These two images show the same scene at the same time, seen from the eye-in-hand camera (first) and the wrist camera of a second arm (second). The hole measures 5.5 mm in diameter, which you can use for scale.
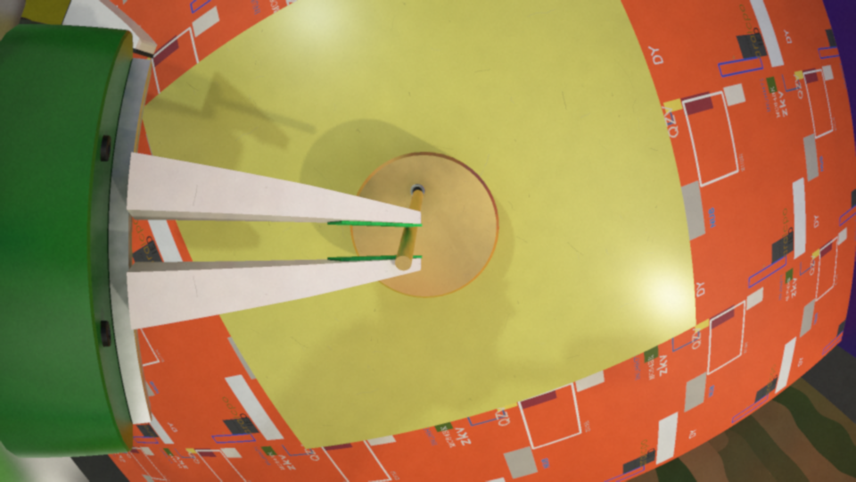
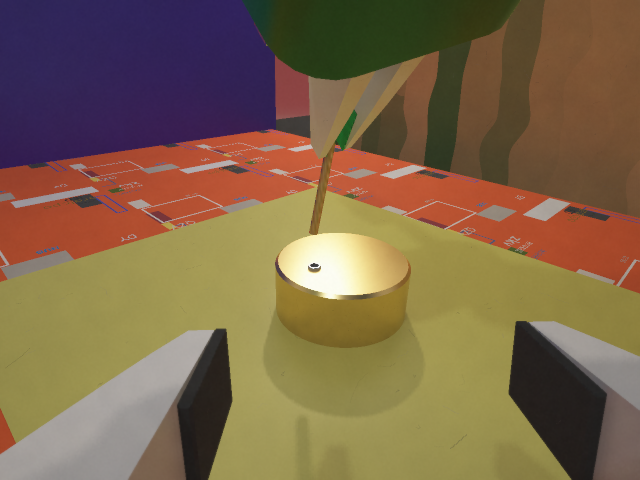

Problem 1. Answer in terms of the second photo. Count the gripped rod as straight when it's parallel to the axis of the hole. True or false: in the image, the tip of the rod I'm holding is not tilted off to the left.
False
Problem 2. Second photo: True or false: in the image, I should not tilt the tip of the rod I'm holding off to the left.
True
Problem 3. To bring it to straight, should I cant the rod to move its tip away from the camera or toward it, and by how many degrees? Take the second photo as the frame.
Tip away from the camera, 5°
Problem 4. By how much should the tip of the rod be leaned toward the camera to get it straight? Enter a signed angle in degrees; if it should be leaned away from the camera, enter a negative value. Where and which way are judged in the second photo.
-5°
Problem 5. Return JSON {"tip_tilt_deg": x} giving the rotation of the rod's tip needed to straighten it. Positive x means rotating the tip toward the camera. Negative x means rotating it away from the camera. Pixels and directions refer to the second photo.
{"tip_tilt_deg": -5}
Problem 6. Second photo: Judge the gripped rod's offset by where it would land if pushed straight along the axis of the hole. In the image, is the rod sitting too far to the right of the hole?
No
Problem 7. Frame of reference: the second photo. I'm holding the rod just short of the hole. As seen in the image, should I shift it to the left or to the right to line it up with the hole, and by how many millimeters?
To the right, 1.1 mm
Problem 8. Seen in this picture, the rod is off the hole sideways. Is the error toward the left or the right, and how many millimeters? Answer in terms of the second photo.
Toward the left, 1.1 mm
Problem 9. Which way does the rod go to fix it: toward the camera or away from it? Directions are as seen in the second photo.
Toward the camera, 1.6 mm.
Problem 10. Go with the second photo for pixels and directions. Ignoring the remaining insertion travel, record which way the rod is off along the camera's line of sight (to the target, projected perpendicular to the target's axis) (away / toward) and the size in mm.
Away, 1.6 mm
